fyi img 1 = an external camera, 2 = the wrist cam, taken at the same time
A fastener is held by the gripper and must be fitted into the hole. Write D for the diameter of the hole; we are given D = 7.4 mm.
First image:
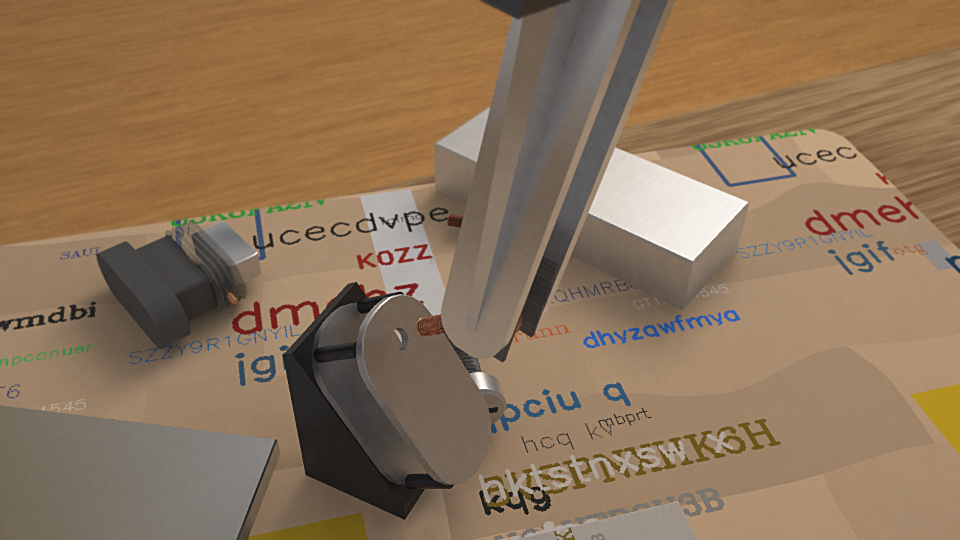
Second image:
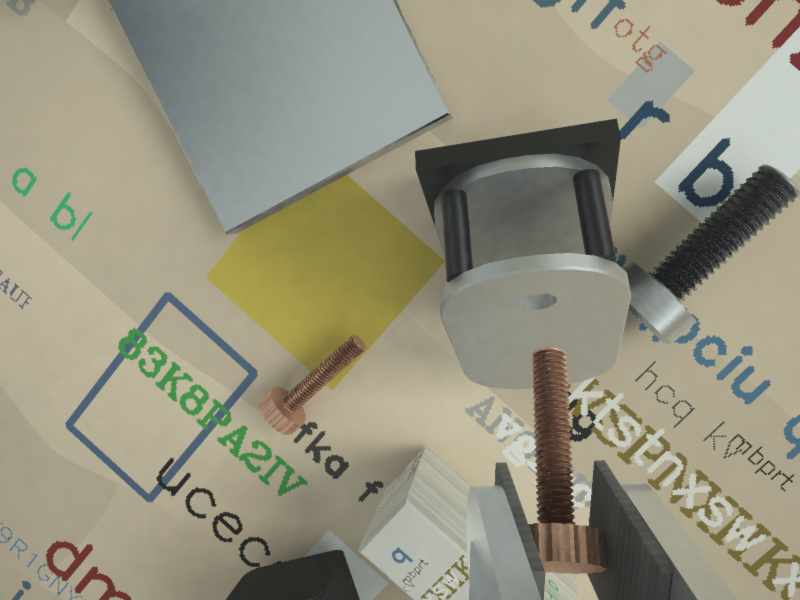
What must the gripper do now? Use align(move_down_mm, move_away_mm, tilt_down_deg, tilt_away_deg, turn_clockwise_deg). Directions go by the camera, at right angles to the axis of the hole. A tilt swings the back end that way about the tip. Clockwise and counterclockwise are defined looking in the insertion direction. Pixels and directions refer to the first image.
align(2.7, 0.6, 1, 6, 0)
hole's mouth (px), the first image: (399, 339)
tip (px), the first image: (423, 327)
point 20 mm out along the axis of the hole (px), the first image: (447, 332)
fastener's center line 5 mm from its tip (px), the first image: (434, 325)
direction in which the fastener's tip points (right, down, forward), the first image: [-0.69, 0.16, 0.71]
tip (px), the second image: (549, 353)
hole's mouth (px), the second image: (536, 302)
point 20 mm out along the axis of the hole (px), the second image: (549, 406)
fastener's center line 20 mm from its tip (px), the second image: (553, 467)
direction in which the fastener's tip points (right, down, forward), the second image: [0.07, -0.88, 0.47]
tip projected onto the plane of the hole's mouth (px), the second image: (541, 295)
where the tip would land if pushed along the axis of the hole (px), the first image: (397, 331)
